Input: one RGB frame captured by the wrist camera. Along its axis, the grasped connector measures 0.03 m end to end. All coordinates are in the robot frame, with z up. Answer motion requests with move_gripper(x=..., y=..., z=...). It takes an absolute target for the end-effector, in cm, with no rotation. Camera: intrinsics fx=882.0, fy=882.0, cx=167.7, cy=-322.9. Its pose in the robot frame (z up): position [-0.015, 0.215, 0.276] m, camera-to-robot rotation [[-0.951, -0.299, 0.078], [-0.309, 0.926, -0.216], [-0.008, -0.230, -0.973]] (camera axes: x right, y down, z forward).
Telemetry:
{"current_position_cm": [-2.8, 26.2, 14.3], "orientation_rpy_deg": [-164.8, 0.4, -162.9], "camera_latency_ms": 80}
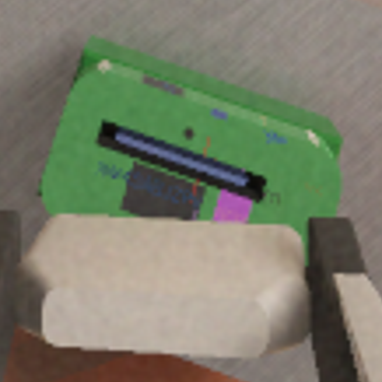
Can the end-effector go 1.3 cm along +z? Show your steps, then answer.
Now at [-2.8, 26.2, 14.3]
Move by [0.0, 0.0, 1.3]
x: -2.8 + 0.0 = -2.8
y: 26.2 + 0.0 = 26.2
z: 14.3 + 1.3 = 15.6
Answer: move_gripper(x=-2.8, y=26.2, z=15.6)
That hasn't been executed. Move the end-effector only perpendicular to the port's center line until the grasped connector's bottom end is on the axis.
move_gripper(x=-2.9, y=26.2, z=14.3)
